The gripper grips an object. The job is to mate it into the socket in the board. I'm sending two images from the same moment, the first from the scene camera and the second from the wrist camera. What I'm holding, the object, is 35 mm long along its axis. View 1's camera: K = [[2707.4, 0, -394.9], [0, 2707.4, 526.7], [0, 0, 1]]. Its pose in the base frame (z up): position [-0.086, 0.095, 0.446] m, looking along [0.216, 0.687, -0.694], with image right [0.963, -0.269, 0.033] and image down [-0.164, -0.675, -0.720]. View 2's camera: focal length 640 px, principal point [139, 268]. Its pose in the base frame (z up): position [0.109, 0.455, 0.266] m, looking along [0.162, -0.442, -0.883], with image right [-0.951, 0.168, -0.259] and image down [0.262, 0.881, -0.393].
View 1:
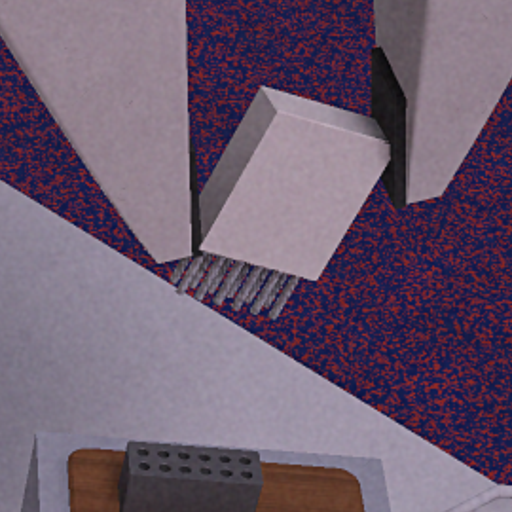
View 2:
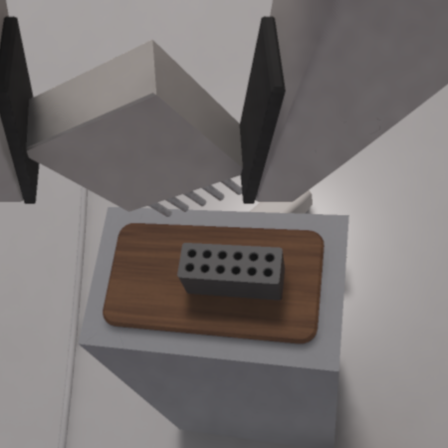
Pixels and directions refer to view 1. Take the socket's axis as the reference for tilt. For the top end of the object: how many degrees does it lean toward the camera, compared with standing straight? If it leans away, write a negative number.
-13°

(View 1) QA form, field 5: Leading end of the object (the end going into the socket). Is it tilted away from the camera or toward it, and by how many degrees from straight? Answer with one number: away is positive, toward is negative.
-13°

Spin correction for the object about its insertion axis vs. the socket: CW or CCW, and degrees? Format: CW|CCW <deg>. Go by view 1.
CW 11

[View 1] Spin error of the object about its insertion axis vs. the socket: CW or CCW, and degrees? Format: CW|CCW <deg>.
CCW 11

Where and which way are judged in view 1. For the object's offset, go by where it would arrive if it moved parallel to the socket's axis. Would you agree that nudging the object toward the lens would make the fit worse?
No

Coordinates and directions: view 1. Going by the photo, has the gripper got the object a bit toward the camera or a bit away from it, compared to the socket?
A bit away from the camera, 1.0 mm.

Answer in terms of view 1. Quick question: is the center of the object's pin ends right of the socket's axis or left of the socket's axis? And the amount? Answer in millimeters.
2.0 mm left

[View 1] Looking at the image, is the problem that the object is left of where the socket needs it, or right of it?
It's left of it.

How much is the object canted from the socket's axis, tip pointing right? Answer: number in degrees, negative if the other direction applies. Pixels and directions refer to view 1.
-15
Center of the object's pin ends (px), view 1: [222, 299]
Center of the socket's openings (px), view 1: [194, 462]
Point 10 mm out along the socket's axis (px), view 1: [205, 419]
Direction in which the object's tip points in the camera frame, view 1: [-0.35, 0.76, 0.55]
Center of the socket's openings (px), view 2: [229, 262]
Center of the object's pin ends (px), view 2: [211, 190]
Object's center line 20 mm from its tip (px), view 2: [147, 145]
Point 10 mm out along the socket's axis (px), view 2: [222, 243]
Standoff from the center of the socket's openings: 34.7 mm
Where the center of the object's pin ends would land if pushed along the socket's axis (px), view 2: [236, 269]
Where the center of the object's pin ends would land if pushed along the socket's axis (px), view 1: [184, 456]
